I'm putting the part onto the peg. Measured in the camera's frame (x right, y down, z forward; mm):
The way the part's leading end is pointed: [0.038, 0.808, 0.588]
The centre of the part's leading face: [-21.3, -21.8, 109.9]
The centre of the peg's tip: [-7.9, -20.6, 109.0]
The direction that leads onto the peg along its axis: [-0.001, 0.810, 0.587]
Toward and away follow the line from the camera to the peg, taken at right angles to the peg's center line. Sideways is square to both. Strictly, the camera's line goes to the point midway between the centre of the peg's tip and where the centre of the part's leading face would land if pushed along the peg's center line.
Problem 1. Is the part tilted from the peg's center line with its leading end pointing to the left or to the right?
right
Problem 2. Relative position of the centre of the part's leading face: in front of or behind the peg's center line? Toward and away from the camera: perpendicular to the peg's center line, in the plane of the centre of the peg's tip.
behind
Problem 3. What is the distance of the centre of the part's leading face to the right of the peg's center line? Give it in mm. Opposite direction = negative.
-13
